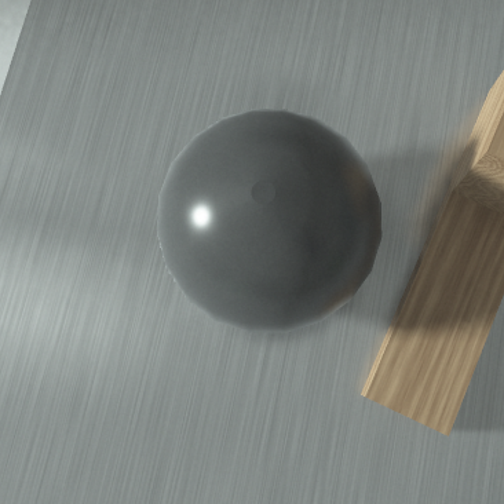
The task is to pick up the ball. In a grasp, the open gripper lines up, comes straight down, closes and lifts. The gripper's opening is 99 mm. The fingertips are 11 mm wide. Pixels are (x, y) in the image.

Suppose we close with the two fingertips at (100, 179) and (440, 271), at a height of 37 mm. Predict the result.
It's held firmly, and lifts cleanly.
